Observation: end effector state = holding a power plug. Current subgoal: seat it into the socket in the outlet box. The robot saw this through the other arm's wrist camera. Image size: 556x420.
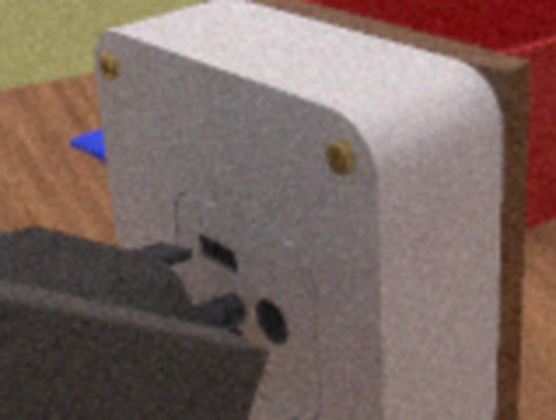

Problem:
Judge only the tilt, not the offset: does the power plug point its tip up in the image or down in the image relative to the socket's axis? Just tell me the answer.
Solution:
down
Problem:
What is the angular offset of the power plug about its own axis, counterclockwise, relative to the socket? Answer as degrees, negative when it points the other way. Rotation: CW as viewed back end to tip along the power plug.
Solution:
+6
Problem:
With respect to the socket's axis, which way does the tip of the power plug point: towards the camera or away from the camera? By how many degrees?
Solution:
15 degrees away
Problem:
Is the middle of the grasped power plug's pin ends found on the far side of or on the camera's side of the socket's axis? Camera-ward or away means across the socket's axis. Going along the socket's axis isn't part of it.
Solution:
far side
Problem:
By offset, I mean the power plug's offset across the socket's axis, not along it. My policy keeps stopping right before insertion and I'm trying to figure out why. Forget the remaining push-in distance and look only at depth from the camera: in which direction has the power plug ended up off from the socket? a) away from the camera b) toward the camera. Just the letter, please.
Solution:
a
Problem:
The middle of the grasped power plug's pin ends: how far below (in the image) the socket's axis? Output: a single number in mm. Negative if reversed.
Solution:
-3
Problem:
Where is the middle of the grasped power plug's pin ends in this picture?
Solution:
(204, 299)
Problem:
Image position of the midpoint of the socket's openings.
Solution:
(244, 306)
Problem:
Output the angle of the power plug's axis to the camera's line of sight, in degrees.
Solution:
46
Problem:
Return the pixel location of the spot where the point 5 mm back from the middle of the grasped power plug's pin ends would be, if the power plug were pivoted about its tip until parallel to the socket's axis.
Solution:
(175, 313)
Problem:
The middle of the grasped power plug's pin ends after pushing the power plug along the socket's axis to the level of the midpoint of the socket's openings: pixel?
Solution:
(221, 291)
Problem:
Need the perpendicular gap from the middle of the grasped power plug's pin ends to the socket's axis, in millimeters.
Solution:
5
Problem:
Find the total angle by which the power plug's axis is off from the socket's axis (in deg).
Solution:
15
